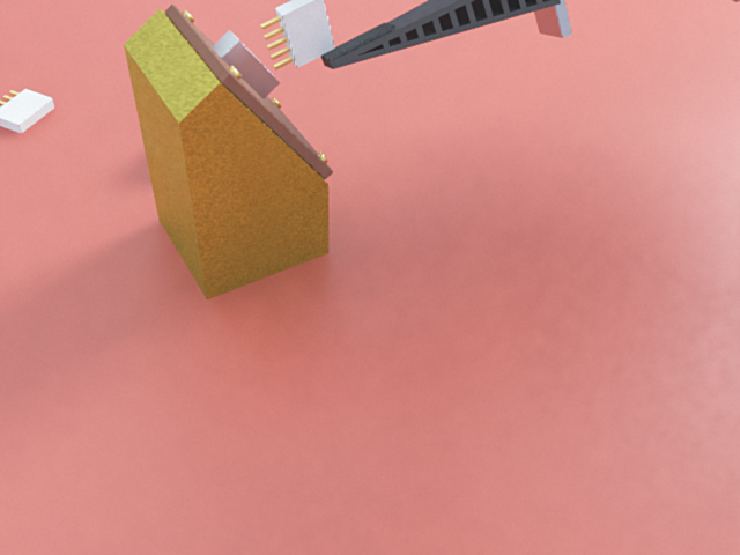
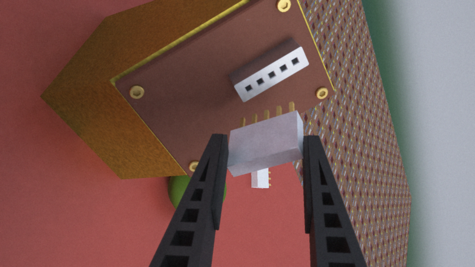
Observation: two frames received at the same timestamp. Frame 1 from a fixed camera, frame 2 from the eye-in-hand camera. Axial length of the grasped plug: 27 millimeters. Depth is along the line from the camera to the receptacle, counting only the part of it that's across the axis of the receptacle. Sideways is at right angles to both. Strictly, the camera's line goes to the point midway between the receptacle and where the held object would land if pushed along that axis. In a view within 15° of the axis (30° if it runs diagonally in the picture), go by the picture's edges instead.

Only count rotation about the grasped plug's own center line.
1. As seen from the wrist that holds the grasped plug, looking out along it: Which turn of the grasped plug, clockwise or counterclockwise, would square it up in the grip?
clockwise
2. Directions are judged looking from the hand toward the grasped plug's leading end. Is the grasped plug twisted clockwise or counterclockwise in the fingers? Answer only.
counterclockwise
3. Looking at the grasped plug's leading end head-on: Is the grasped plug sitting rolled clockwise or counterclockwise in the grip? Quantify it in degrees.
clockwise, 23 degrees
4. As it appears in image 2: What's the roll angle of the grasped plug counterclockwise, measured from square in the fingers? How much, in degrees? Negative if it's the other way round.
23
